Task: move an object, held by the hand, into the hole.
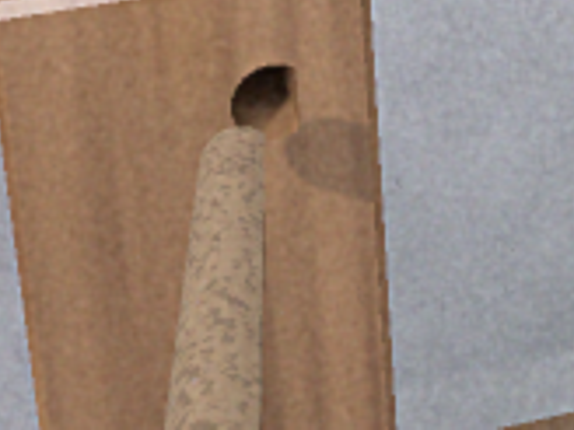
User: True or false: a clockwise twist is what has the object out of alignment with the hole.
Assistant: True
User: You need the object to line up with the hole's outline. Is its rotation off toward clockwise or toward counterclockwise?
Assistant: It's off toward clockwise.
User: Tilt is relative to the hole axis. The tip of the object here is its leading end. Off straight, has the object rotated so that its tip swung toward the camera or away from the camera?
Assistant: Away from the camera
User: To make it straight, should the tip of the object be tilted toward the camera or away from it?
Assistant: The tip should be tilted 14.5° toward the camera.
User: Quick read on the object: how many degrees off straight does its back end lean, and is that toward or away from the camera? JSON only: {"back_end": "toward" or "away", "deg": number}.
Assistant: {"back_end": "toward", "deg": 14.5}
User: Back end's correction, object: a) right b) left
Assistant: a
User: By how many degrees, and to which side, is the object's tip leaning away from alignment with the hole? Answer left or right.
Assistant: 7.2 degrees, right
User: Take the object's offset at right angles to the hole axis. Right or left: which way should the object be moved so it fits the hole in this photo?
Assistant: right
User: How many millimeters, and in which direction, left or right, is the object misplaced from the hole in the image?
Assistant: 5.2 mm, left
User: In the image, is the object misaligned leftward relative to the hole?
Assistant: Yes
